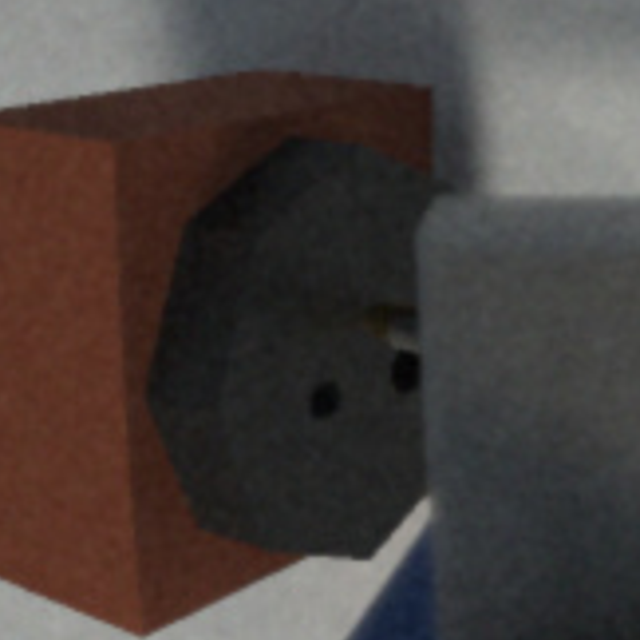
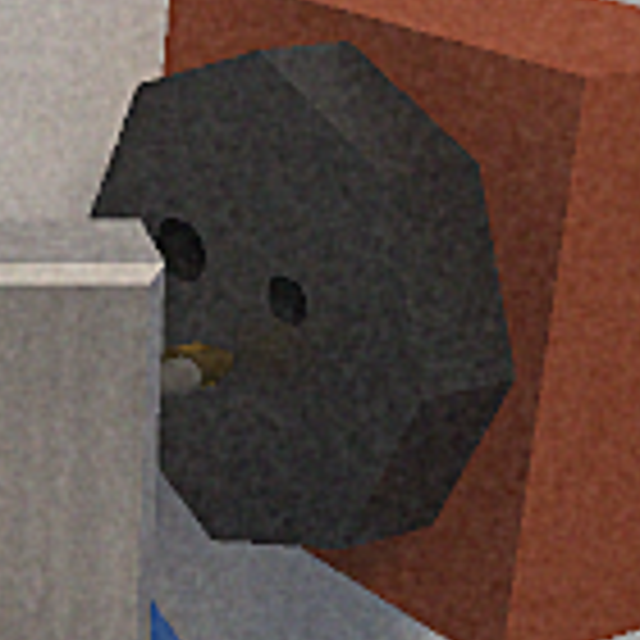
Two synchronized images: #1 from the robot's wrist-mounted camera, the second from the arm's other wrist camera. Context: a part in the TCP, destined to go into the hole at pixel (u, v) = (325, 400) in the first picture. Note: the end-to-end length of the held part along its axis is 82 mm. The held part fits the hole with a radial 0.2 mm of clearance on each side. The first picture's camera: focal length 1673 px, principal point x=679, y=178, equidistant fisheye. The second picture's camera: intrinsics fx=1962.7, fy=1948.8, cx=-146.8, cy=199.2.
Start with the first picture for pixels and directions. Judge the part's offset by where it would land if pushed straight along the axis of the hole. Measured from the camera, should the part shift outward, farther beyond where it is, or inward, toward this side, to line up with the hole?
Inward
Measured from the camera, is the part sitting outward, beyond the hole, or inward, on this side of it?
Outward
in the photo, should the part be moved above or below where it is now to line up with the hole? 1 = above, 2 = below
2
